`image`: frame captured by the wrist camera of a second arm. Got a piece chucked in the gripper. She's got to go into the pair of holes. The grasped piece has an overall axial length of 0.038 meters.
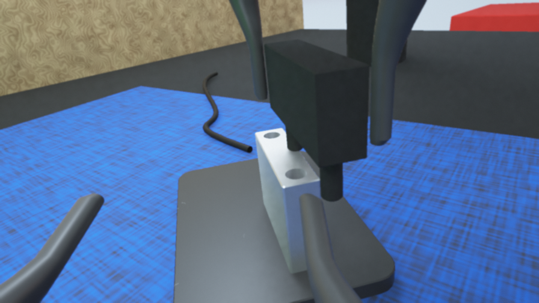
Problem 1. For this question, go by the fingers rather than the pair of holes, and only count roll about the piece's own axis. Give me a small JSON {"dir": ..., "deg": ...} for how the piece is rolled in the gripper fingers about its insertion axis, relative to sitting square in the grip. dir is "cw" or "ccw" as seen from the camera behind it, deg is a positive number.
{"dir": "cw", "deg": 19}

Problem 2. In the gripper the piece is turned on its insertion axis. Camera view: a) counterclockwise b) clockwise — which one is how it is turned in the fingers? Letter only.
b

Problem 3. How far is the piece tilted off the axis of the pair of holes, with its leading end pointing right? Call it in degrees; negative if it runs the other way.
0

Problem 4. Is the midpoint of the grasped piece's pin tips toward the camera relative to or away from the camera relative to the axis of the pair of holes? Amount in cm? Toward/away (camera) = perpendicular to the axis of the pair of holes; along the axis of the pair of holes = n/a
1.5 cm toward

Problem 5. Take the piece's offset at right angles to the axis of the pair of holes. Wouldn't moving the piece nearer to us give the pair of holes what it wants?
No

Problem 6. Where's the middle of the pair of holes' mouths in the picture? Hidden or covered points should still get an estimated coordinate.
(282, 152)

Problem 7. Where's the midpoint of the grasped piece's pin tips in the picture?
(311, 169)

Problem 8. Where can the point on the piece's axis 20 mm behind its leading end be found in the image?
(308, 112)

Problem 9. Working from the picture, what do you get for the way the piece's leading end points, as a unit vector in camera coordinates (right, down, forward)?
[0.10, 0.90, 0.43]

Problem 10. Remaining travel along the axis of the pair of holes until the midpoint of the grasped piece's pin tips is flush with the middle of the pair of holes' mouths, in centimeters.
0.0 cm

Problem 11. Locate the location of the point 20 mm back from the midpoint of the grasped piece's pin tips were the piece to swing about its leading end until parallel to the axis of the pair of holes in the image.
(308, 112)

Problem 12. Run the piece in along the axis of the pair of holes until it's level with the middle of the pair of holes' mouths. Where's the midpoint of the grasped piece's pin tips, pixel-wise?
(311, 169)

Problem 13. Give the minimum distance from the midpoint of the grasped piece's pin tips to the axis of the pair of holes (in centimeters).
1.8
